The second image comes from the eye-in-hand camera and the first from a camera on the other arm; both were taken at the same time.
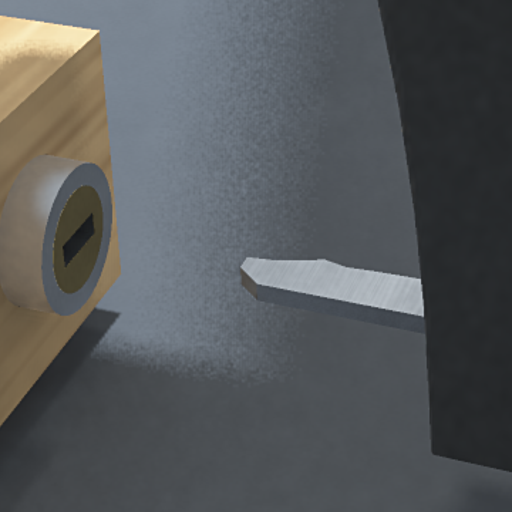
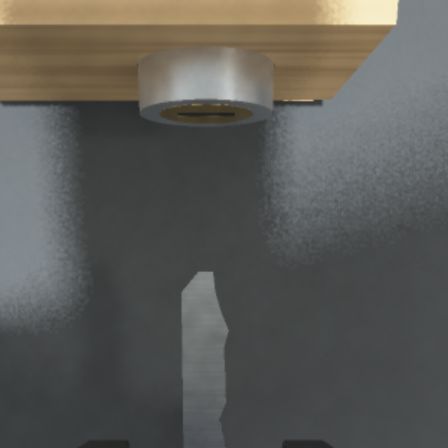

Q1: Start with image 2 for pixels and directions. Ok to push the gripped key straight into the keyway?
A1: Yes. It's lined up and straight, so push it straight in.
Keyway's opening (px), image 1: (78, 239)
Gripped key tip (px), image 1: (244, 270)
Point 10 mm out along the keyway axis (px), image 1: (154, 254)
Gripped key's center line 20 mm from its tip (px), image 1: (408, 302)
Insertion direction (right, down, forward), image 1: [-0.95, -0.19, 0.26]
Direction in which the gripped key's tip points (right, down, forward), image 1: [-0.95, -0.19, 0.26]
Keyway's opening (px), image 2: (206, 114)
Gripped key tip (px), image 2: (205, 271)
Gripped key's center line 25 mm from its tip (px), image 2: (205, 428)
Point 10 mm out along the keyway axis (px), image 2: (206, 190)
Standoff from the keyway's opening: 21.6 mm
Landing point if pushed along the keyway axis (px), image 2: (205, 113)
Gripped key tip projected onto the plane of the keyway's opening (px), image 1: (78, 238)

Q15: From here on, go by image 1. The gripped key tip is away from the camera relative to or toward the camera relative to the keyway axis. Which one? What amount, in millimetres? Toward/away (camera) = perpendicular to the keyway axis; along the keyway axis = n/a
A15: Toward, 0.2 mm

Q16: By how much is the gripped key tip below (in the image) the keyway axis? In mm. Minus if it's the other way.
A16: -0.2

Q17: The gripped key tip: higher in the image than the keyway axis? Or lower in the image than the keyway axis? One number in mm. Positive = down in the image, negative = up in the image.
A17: -0.2
